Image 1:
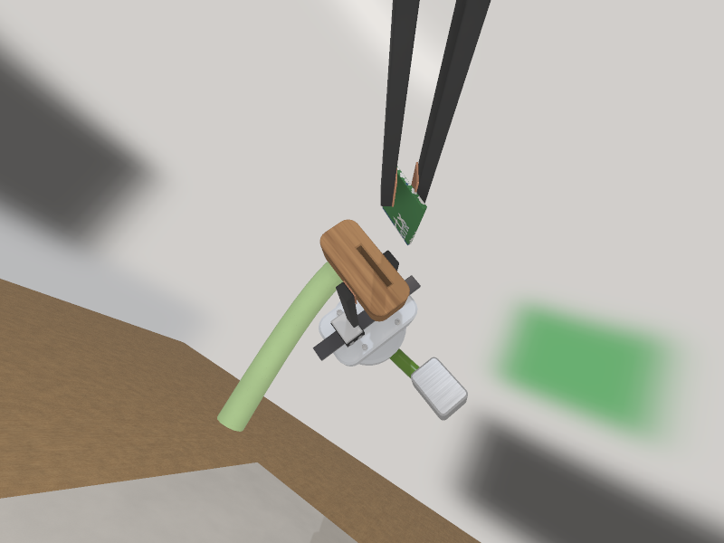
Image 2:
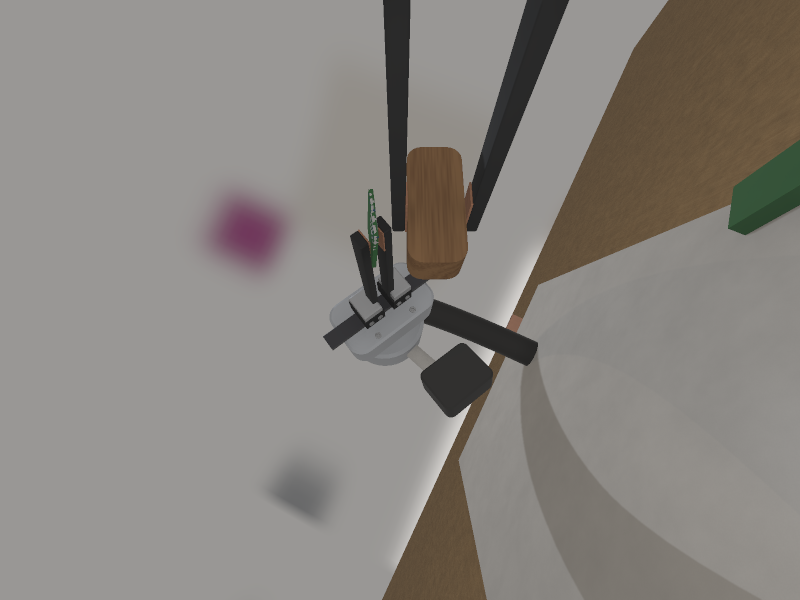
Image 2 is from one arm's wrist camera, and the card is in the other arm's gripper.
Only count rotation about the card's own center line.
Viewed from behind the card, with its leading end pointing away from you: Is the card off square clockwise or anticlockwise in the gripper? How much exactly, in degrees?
31° anticlockwise
